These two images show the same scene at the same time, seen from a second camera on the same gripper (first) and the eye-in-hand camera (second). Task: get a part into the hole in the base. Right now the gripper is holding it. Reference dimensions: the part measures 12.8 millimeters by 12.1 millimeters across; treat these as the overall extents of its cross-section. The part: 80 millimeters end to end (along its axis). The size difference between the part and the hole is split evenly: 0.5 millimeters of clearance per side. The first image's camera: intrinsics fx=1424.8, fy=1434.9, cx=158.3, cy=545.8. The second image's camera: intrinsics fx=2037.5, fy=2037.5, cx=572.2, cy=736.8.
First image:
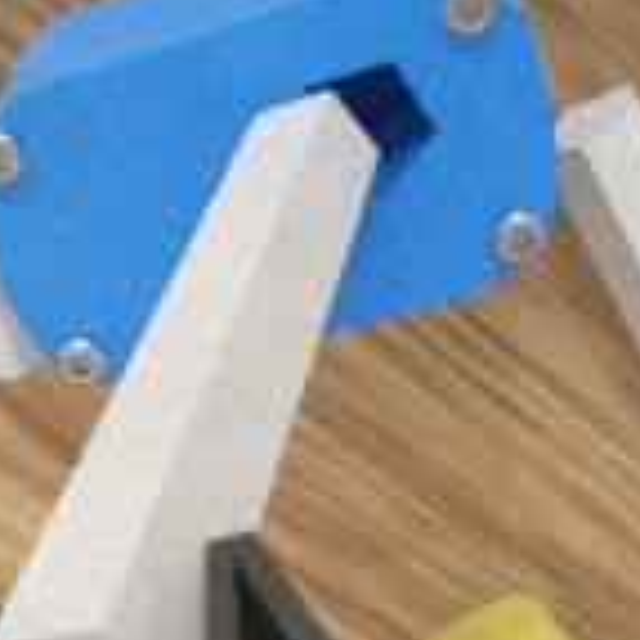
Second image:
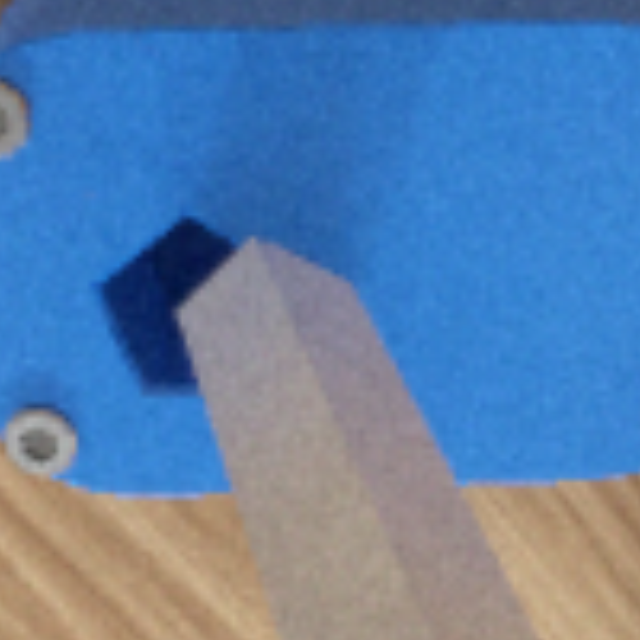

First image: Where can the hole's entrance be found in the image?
(364, 134)

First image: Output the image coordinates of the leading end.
(312, 153)

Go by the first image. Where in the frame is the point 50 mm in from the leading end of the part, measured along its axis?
(199, 425)

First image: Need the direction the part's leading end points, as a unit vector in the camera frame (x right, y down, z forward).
[0.25, -0.61, 0.75]

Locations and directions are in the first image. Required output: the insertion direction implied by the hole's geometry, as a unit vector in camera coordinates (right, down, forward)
[0.08, -0.57, 0.82]

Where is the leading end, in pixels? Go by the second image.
(268, 323)

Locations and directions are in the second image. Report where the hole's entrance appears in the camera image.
(196, 314)

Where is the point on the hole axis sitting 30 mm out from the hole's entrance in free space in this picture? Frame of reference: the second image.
(161, 493)

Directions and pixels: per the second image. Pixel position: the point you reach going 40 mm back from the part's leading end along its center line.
(370, 568)

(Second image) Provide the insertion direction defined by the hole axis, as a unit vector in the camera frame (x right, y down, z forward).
[-0.08, -0.54, 0.84]

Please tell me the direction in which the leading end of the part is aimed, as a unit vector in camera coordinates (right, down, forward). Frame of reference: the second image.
[-0.27, -0.52, 0.81]

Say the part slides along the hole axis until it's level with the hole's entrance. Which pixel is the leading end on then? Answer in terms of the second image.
(269, 315)

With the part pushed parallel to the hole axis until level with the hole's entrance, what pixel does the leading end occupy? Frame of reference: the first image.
(312, 147)

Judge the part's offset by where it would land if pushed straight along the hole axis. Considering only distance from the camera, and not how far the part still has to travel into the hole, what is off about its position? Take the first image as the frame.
It is too far from the camera

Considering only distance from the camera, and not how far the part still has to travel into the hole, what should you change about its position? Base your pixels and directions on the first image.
Move it closer to the camera

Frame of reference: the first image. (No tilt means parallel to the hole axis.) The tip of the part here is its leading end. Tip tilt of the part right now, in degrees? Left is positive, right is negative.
-10°

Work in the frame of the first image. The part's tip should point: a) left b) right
a

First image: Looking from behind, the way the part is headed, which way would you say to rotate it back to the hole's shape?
Clockwise.

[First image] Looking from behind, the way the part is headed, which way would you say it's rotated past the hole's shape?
Counterclockwise.

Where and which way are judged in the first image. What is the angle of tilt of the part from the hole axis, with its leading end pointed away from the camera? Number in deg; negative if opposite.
-2

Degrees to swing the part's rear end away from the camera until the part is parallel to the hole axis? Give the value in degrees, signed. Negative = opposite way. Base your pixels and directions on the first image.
-2

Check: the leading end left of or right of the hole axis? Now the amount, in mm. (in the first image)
Left, 5 mm

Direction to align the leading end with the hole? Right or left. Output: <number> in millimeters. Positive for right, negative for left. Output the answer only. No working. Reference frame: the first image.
5
